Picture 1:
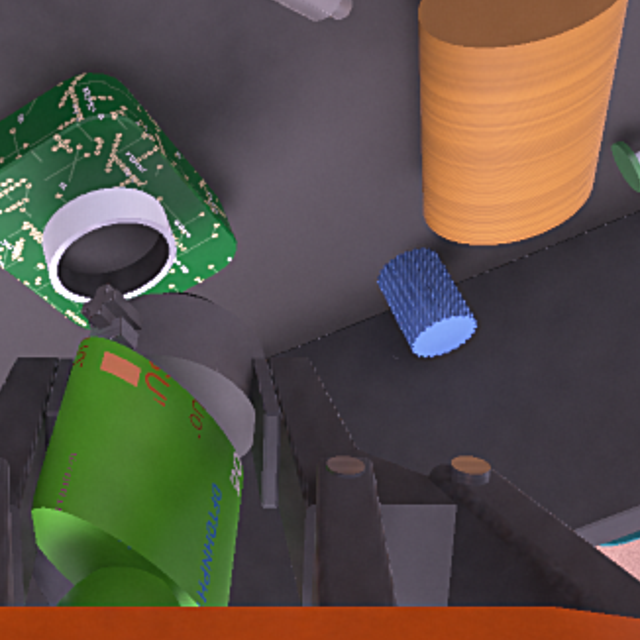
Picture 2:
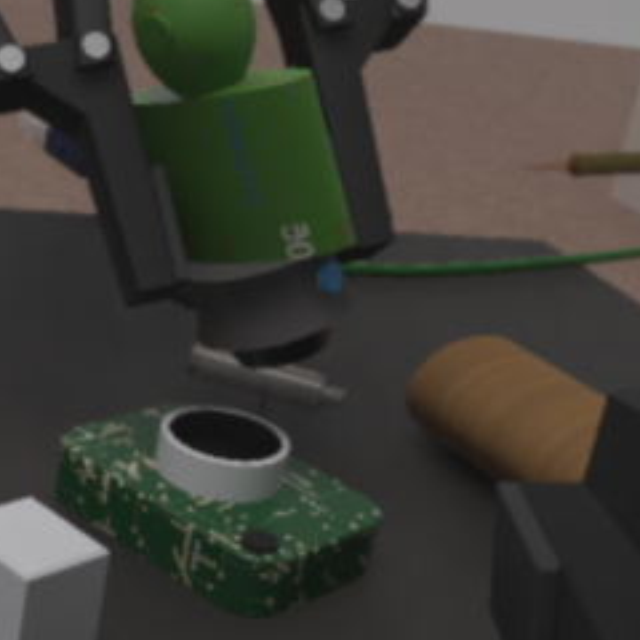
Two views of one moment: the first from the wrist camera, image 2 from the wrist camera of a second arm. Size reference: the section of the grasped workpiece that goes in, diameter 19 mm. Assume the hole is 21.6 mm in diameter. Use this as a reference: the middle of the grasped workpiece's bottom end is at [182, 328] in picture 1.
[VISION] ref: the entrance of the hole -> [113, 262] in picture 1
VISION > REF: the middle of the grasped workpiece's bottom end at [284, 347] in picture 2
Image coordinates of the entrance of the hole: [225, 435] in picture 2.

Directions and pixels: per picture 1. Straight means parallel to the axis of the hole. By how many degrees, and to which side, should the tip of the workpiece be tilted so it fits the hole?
22° to the left

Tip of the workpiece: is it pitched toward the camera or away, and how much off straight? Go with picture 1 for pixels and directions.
Away, 13°

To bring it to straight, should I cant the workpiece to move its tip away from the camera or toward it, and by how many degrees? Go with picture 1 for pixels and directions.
Tip toward the camera, 13°

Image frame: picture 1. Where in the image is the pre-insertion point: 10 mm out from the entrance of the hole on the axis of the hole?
[126, 304]

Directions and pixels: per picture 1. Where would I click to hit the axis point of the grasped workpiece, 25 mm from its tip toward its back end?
[159, 443]

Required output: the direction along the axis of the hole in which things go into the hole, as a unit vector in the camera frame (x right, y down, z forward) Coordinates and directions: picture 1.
[-0.26, -0.74, 0.62]

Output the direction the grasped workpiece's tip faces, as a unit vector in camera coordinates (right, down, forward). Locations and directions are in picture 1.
[0.16, -0.66, 0.73]

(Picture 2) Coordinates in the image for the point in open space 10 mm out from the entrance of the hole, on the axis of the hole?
[235, 386]

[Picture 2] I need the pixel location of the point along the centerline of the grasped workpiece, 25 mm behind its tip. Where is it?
[248, 220]

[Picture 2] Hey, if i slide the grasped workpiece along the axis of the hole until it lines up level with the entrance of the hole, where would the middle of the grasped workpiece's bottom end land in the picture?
[266, 434]

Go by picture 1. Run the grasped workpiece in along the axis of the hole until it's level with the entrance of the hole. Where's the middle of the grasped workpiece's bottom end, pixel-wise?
[156, 252]

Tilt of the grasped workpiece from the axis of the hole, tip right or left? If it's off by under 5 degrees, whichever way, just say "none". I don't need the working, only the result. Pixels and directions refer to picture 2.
right

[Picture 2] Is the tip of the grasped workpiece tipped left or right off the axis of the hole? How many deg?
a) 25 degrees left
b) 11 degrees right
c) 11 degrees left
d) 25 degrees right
d
